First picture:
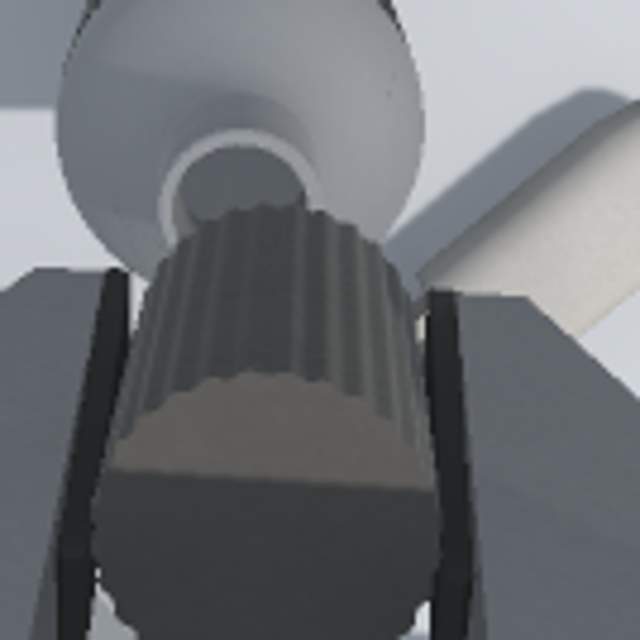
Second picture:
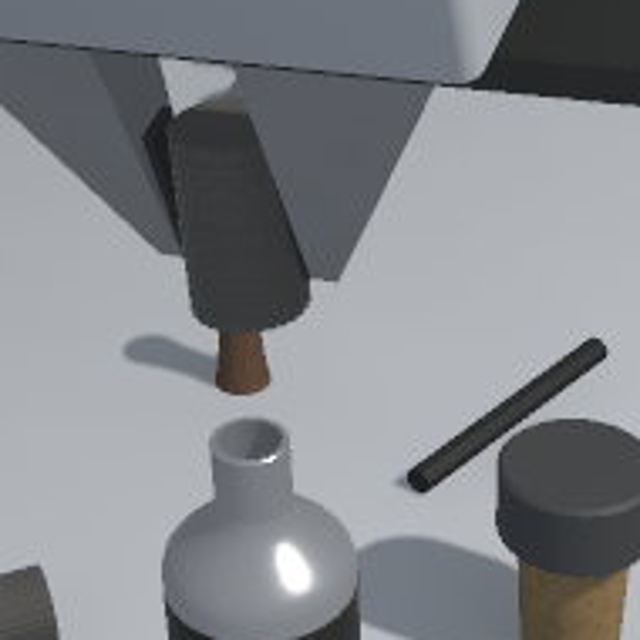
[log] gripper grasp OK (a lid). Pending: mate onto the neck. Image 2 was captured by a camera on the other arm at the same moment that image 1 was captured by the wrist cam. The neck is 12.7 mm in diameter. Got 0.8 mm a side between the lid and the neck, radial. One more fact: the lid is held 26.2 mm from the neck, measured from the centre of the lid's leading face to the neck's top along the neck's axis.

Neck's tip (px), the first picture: [240, 210]
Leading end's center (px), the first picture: [276, 337]
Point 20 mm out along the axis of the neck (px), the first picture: [240, 296]
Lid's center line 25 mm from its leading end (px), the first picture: [267, 500]
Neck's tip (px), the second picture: [249, 439]
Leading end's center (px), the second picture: [250, 301]
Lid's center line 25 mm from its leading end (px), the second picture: [233, 150]
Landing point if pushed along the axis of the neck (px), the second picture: [261, 444]
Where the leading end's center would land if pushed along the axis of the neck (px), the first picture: [270, 218]

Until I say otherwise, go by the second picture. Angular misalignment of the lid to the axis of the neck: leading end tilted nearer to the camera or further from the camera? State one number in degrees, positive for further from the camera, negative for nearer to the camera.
-1

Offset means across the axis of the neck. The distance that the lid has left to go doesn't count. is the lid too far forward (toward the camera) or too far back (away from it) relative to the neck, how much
too far forward, 1.6 mm

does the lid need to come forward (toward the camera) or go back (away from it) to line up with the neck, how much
back, 1.6 mm

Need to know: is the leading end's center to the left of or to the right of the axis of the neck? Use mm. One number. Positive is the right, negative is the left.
1.8

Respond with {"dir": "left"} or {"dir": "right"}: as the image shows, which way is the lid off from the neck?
{"dir": "right"}
